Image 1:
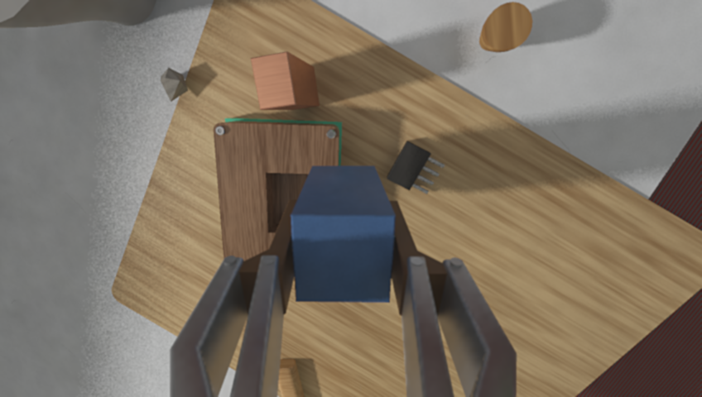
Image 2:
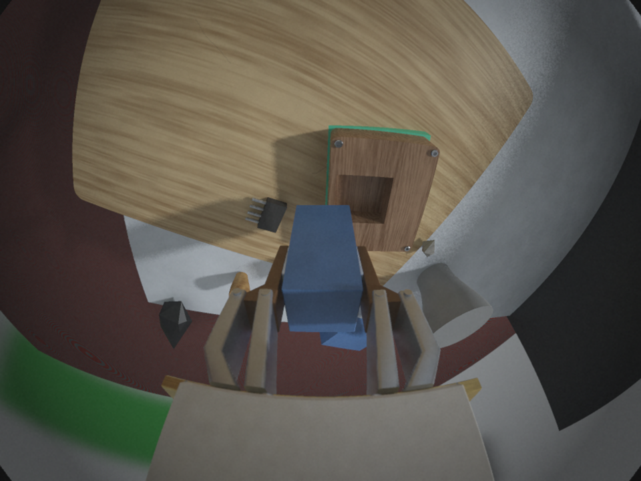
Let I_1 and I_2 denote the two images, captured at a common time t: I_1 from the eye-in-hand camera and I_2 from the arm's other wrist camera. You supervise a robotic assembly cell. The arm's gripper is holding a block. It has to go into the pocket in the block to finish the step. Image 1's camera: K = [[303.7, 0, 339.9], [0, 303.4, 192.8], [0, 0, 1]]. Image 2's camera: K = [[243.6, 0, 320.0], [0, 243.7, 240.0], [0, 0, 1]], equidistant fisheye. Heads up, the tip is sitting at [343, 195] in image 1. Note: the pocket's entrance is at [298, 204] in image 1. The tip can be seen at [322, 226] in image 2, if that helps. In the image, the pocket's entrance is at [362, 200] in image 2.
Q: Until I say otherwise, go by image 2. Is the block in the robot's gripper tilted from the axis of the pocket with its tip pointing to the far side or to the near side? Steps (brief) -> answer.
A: Tip at [322, 226]
50 mm back along its center line: [322, 268]
If it were straight, that would be at [322, 271]
The difference has a component of 2.3 px to the near side
At about 1.01 px/mm, that's 2.3 / 1.01 = 2.3 mm
Its rear end leans asin(2.3 / 50) = 3° that way, so its tip points to the far side
=> far side

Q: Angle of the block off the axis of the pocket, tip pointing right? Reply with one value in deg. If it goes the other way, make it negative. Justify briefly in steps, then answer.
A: Tip at [322, 226]
50 mm back along its center line: [322, 268]
If it were straight, that would be at [322, 271]
The difference has a component of 0.5 px right
At about 1.47 px/mm, that's 0.5 / 1.47 = 0.3 mm
Its rear end leans asin(0.3 / 50) = 0° that way
=> 0

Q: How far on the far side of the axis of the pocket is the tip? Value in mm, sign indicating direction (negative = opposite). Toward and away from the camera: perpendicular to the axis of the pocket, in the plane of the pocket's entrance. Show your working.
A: Image 2: tip at [322, 226], pocket at [362, 200]
Image 1: tip at [343, 195], pocket at [298, 204]
Let g be the gap along the axis, d the offset away from image 2's camera, and s the offset to the right in image 2
s ≈ -35.8 mm
In image 2 it looks 12.7 mm out along the axis: 0.53 g + 0.84 d + 0.13 s = 12.7
In image 1 it looks -18.8 mm out along the axis: 0.33 g - 0.78 d + 0.53 s = -18.8
Solving: g = 19.8 mm, d = 8.2 mm
=> 8.2
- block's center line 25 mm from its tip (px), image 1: [343, 208]
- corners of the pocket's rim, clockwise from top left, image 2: [336, 174], [393, 177], [384, 223], [333, 222]
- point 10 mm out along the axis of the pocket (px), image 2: [363, 206]
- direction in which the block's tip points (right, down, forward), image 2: [0.01, -0.61, 0.79]
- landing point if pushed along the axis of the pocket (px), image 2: [322, 212]
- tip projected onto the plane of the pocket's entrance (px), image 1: [343, 187]

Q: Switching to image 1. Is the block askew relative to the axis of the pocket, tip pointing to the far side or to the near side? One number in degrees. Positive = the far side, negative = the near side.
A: -3

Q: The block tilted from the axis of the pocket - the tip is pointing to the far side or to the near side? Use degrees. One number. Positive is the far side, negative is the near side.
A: -3
